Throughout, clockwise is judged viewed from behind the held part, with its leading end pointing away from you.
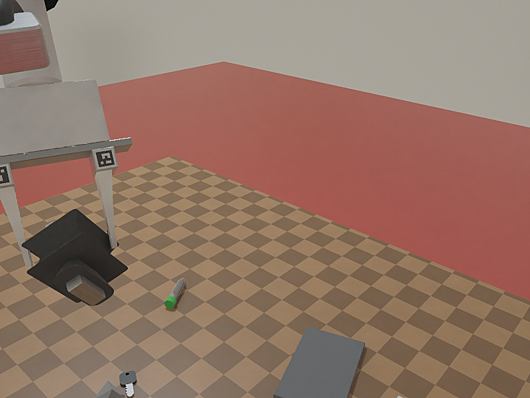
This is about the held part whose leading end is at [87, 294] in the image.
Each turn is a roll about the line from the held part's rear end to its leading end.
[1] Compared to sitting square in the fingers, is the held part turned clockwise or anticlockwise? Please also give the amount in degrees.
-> 31.7° clockwise
